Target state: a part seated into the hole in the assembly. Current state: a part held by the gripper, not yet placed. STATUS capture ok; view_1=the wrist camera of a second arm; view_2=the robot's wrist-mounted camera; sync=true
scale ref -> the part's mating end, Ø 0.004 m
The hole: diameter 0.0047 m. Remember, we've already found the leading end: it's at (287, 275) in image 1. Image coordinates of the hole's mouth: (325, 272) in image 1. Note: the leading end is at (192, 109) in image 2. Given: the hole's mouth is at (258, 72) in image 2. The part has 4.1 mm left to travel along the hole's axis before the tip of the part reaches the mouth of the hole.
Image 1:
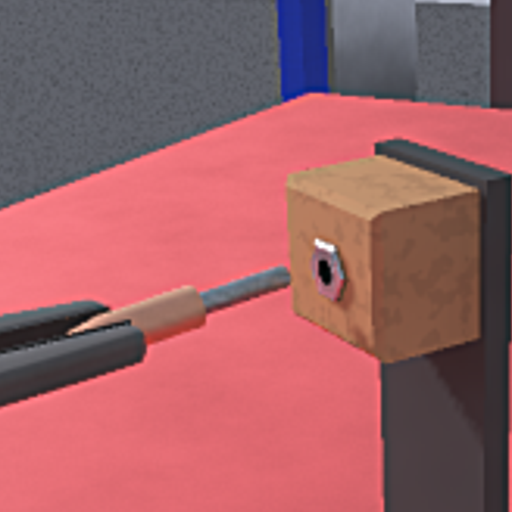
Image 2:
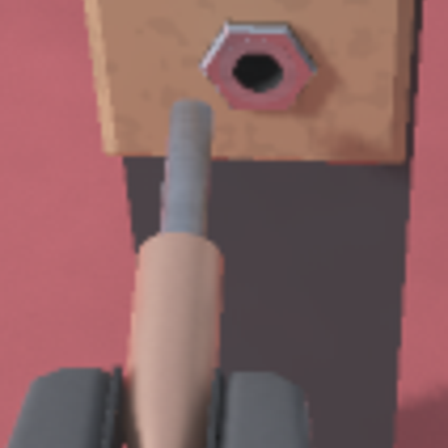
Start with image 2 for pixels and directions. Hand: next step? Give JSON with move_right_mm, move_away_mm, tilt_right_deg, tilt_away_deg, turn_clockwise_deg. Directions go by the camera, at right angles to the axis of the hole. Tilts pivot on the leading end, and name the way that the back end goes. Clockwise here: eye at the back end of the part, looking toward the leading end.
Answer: {"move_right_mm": 5.6, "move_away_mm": -1.9, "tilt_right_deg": -2, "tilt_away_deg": -5, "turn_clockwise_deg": 0}
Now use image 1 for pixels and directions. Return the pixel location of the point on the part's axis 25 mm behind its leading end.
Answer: (158, 318)
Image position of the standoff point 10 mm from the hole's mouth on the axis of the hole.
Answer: (273, 284)
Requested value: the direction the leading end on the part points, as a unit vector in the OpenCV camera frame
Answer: [0.86, -0.34, 0.38]
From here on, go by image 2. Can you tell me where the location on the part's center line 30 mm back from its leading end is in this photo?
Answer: (172, 374)
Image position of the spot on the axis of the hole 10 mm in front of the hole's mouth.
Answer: (252, 144)
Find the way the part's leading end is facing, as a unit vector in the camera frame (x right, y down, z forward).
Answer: [0.00, -0.84, 0.54]
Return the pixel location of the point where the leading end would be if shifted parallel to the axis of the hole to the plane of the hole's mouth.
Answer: (195, 81)
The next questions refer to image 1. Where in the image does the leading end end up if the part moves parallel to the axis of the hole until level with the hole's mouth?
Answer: (307, 270)
